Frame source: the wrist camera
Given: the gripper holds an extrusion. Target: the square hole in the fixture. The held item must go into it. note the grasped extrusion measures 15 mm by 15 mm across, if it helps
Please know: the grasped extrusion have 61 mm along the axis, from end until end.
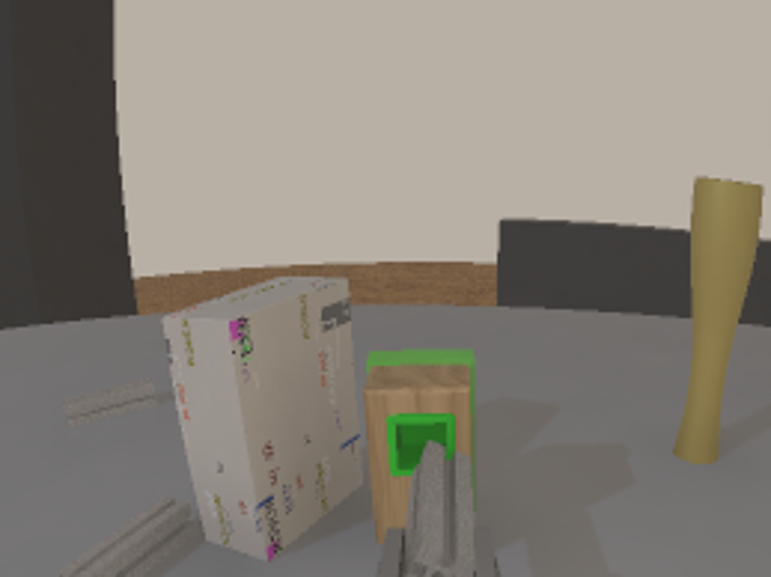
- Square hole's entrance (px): (421, 446)
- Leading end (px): (440, 466)
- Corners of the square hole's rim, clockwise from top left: (395, 424), (446, 422), (447, 468), (397, 469)
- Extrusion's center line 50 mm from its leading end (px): (438, 551)
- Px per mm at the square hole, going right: 3.0
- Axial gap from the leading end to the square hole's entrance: 2 mm
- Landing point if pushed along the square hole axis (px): (440, 464)
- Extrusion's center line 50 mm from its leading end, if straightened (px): (438, 551)
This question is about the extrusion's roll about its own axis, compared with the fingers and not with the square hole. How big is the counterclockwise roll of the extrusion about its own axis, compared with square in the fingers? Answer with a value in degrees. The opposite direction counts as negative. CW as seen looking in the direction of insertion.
-26
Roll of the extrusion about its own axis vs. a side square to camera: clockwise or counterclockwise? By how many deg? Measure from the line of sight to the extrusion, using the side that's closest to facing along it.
Clockwise, 23°
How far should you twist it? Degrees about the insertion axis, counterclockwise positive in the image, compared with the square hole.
+26
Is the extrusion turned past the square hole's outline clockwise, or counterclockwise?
clockwise
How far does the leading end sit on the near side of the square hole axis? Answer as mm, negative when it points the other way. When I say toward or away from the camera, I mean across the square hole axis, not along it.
-6
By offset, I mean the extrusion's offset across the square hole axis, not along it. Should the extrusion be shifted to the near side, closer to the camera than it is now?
Yes
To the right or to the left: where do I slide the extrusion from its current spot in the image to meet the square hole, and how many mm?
To the left, 7 mm
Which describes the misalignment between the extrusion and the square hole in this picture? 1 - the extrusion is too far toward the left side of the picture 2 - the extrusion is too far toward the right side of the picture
2
